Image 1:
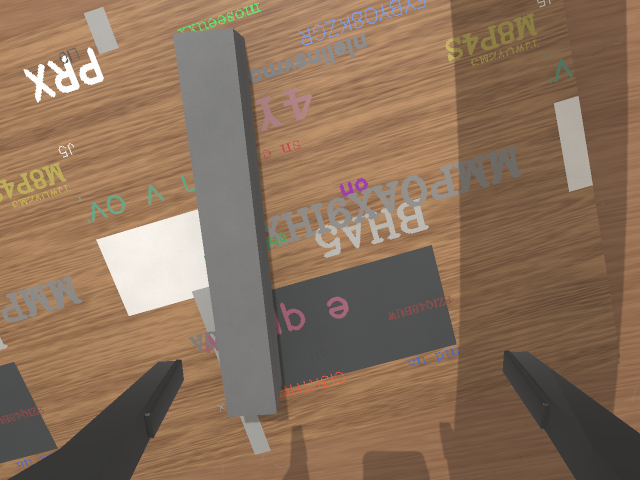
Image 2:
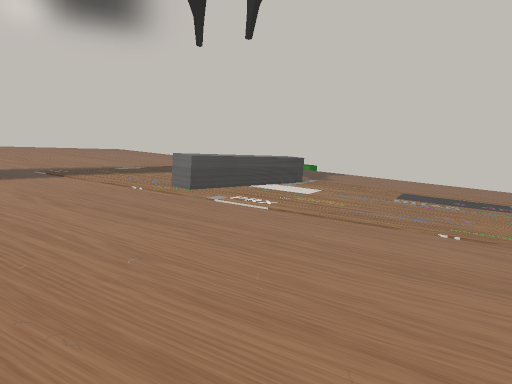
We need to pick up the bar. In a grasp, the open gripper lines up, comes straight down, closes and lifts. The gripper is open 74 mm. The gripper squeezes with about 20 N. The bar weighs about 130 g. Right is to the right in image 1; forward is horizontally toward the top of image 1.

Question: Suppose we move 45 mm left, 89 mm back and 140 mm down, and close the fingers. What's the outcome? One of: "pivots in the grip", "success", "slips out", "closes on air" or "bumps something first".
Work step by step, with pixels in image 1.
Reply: Open fingertips: (183, 384) and (317, 381)
Their height above the table: 14 mm
Way in: clear.
The fingers overlap it by 17 mm from their tips.
Width at the pads: 25 mm
Once gripped, the pads press on it head-on.
Weight: about 130 g
Center of mass: (235, 234), 84 mm horizontally from the middle of where it's gripped
The pads can hold that.
Answer: success

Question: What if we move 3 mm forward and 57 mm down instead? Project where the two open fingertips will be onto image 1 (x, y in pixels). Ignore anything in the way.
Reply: (229, 275) and (445, 268)

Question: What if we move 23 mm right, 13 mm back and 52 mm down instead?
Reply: (294, 327) and (513, 321)

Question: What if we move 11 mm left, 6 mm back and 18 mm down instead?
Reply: (162, 356) and (436, 349)

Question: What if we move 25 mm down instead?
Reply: (207, 326) and (472, 318)
